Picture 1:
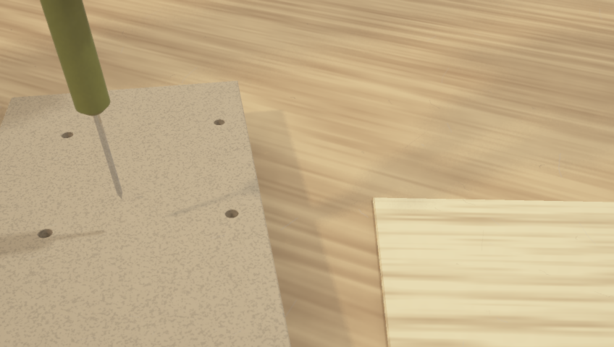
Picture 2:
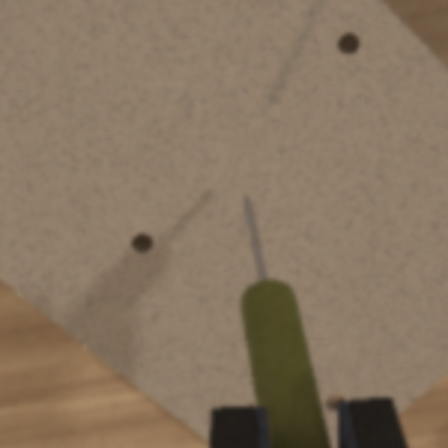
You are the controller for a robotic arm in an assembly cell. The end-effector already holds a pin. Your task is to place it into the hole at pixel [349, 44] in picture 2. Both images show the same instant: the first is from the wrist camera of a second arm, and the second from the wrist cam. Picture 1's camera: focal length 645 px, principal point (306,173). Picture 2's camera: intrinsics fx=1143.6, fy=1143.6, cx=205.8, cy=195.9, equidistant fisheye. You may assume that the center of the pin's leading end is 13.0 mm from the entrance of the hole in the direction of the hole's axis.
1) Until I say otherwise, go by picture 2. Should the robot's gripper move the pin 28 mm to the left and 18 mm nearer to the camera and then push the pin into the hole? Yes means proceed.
No. That move goes the wrong way. Swing the pin's tail end 6° nearer to the camera, pivoting on its tip. Move the pin 28 mm to the right and 18 mm nearer to the camera. Then push it straight in.
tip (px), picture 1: (121,198)
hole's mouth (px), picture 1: (231,213)
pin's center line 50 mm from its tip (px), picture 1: (77,55)
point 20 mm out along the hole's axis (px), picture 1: (227,163)
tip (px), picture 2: (246,196)
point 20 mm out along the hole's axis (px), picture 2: (366,75)
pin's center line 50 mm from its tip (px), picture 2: (279,359)
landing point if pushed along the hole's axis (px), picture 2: (241,170)
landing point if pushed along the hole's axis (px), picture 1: (128,231)
